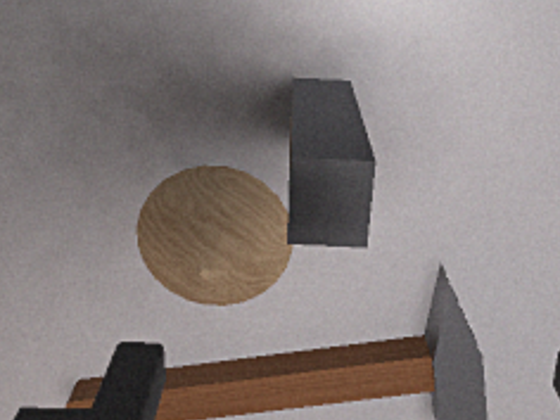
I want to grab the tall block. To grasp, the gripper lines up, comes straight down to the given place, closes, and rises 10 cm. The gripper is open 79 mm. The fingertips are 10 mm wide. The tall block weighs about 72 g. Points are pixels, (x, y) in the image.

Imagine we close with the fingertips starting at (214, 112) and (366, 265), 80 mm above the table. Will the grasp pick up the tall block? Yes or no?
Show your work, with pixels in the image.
Way in: clear.
The fingers overlap it by 23 mm from their tips.
They only catch its edge, so the first finger pushes it aside.
Answer: No
